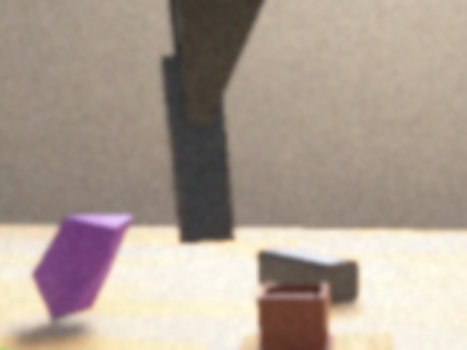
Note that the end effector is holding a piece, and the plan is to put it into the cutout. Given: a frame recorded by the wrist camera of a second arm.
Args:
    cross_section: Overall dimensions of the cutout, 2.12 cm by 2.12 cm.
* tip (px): (207, 243)
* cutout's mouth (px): (293, 290)
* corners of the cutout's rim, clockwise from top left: (268, 285), (323, 284), (319, 295), (261, 296)
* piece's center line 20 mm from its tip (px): (201, 185)
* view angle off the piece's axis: 88°
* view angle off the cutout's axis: 79°
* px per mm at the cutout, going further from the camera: 0.5
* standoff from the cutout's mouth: 17 mm
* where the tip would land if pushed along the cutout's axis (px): (211, 290)
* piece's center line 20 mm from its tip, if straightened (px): (202, 185)
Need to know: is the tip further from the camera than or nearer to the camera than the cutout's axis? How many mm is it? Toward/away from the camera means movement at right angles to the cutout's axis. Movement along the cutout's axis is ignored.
Hard to tell from this view: somewhere between 0 mm and 23 mm further. A closer look or another angle would help.
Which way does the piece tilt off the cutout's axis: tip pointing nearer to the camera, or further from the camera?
nearer
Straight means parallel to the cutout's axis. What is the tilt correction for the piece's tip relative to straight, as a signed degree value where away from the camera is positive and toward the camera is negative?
+6°
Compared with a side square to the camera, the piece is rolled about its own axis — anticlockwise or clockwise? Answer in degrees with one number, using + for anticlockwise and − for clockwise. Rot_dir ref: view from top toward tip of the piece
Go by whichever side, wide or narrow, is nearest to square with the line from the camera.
5
